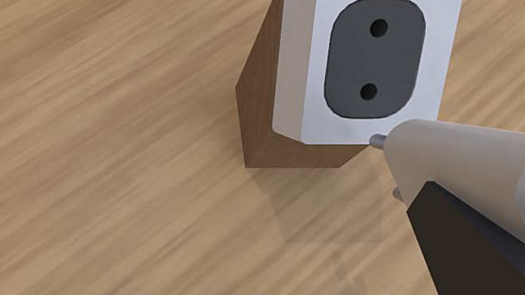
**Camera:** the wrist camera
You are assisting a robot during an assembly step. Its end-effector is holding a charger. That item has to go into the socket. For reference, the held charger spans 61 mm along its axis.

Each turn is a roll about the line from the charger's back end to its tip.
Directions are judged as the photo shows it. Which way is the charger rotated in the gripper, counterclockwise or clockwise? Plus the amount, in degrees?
29 degrees counterclockwise
